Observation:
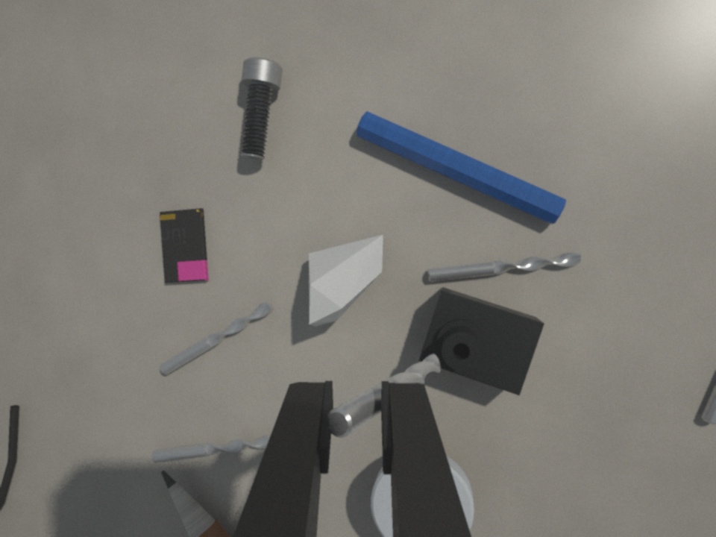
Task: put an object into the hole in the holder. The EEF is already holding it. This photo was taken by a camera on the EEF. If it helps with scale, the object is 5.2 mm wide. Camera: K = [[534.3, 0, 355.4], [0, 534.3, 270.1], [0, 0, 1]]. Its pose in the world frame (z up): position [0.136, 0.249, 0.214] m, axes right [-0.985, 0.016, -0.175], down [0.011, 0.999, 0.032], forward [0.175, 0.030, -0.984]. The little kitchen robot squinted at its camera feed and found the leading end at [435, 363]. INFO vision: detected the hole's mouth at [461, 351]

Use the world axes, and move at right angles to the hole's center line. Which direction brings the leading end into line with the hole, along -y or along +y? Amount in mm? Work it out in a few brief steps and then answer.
Move right ≈ 7.4 mm, along [-1.00, 0.02, 0.00]
Move toward the bottom of the picture ≈ 1.7 mm, along [0.02, 1.00, 0.00]
y: 7.4 × 0.02 + 1.7 × 1.0 = 1.8 mm
=> 1.8 mm +y

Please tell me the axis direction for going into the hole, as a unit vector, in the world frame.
[0.00, 0.00, -1.00]

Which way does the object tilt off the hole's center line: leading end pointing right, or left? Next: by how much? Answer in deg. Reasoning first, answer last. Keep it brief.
Leading end at [435, 363]
50 mm back along its center line: [353, 413]
If it were straight, that would be at [427, 419]
The difference has a component of 75.3 px left
At about 5.42 px/mm, that's 75.3 / 5.42 = 13.9 mm
Its rear end leans asin(13.9 / 50) = 16° that way, so its leading end points right
=> 16 deg right

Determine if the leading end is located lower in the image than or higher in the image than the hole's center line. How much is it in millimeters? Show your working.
Leading end at [435, 363], hole at [461, 351]
Gap along the axis ≈ 28.4 mm
Pushed straight in, it lands at [437, 345]
Its miss has a component of 5.3 px toward the top of the picture
Scale that way ≈ 3.08 px/mm
Offset = 5.3 / 3.08 = 1.7 mm
=> 1.7 mm higher

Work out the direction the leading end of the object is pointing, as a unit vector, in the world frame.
[-0.28, 0.00, -0.96]

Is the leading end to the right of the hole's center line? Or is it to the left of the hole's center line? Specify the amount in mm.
7.4 mm left

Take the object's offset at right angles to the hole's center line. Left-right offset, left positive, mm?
7.4 mm

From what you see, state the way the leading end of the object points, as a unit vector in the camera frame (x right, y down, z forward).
[0.44, -0.03, 0.90]

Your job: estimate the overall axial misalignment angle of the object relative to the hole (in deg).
16
